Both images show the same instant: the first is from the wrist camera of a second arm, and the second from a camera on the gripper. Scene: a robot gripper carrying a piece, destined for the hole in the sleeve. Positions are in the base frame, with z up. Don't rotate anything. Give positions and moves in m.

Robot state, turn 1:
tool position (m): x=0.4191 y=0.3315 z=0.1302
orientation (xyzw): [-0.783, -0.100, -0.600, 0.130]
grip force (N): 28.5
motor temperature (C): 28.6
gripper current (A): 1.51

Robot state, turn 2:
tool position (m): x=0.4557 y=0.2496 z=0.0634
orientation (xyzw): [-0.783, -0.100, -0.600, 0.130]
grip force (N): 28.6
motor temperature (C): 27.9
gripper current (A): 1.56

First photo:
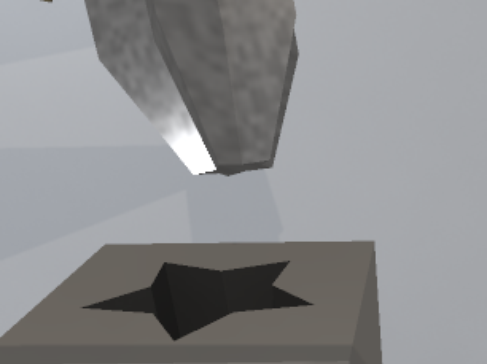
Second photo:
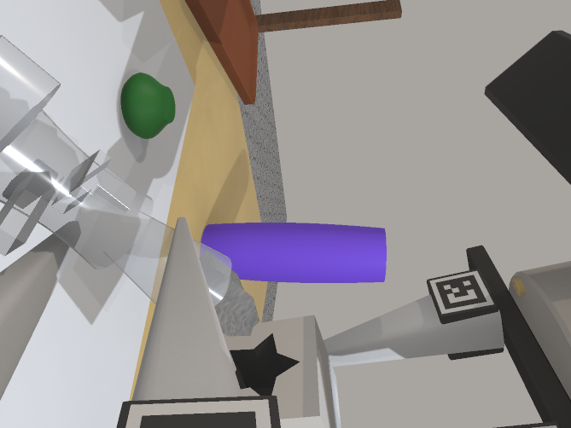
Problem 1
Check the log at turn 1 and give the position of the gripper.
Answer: x=0.4191 y=0.3315 z=0.1302
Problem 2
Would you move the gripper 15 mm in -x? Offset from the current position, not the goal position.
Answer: x=-0.0150 y=0.0000 z=0.0000
